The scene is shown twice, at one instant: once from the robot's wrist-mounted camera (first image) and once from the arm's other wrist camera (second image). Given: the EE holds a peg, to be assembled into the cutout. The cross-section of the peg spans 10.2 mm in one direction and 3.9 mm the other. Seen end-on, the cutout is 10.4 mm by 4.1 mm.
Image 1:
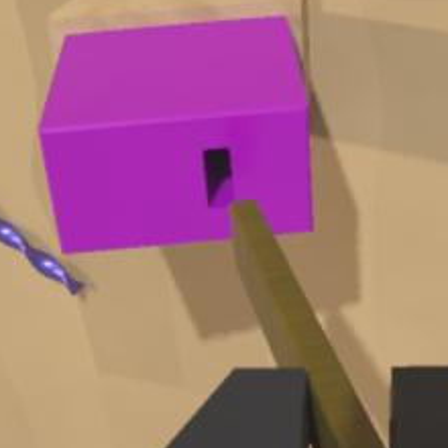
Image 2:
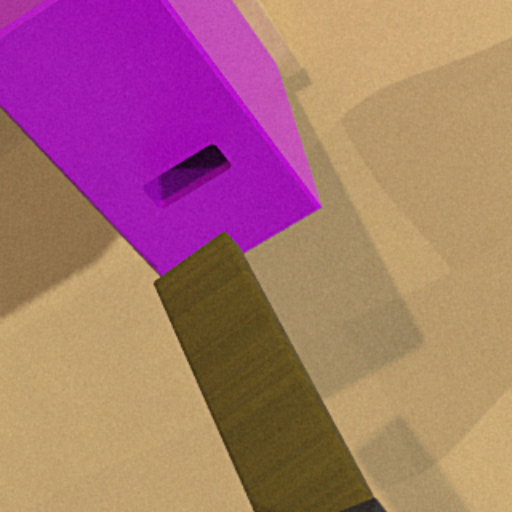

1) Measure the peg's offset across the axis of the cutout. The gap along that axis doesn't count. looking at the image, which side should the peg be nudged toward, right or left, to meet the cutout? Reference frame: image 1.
left
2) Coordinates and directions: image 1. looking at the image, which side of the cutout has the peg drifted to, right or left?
right
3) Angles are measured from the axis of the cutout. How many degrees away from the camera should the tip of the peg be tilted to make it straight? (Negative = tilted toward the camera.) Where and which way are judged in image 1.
-8.5°
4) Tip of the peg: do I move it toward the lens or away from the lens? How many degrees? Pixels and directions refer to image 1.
Toward the lens, 8.5°
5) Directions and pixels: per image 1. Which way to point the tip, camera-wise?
Toward the camera.
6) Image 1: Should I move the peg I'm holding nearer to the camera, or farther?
I should move it nearer.
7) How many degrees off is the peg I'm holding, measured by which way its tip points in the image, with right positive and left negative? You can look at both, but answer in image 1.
-7.6°
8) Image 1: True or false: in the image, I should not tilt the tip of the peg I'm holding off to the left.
True
